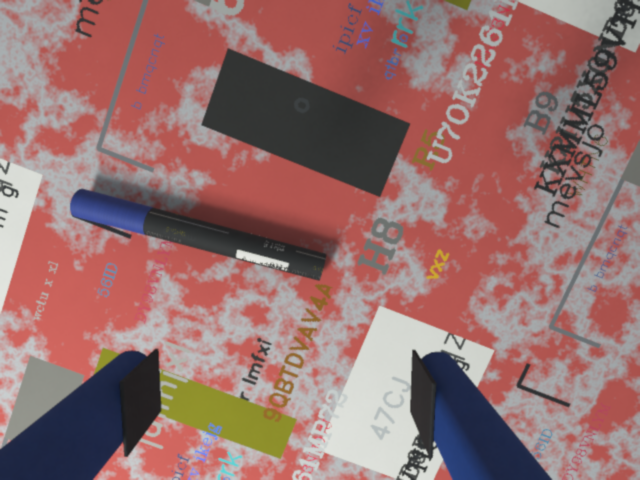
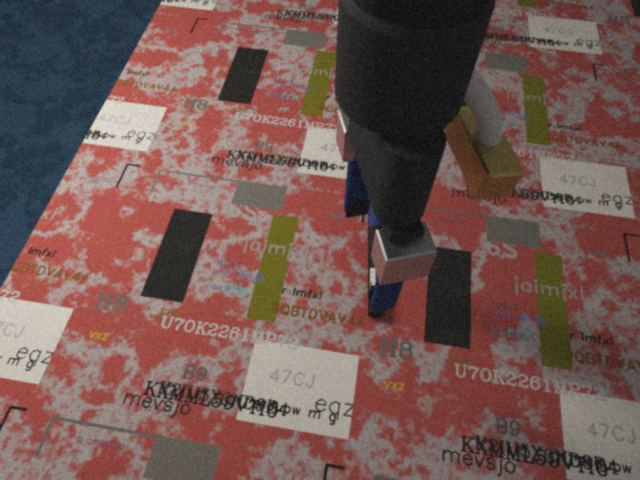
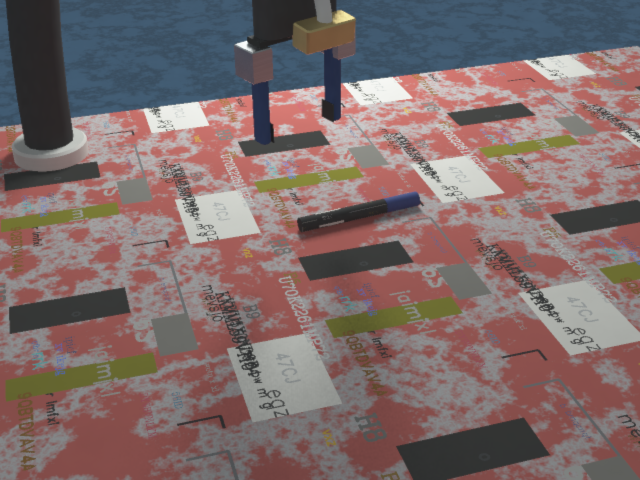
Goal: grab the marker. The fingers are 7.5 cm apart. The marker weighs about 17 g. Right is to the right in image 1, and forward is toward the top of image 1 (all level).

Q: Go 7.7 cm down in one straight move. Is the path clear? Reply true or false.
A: true
